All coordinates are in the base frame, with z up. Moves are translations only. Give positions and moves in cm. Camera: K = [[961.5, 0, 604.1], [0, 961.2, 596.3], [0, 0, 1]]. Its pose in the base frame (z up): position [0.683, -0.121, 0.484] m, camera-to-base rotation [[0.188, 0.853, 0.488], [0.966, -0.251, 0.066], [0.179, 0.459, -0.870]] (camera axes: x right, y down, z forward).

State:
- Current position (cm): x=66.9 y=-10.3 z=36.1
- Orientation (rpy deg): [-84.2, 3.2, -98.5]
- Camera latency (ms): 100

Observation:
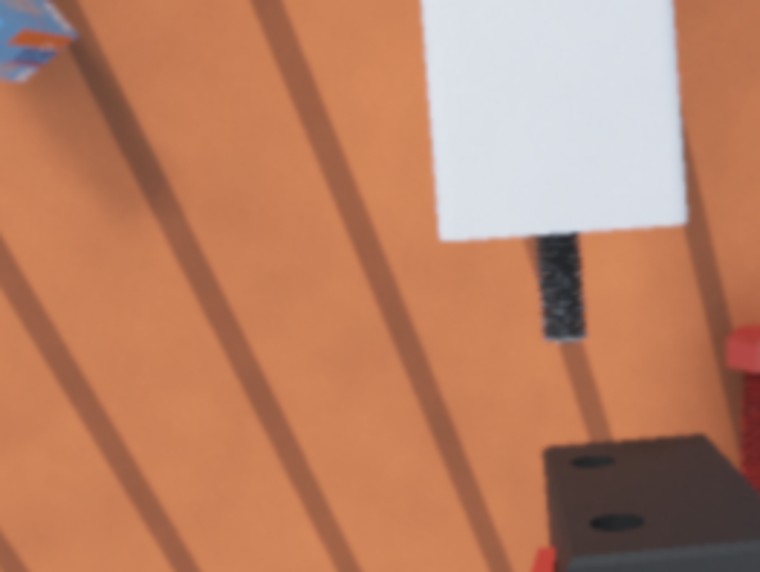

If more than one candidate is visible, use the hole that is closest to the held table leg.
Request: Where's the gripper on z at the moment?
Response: 36.1
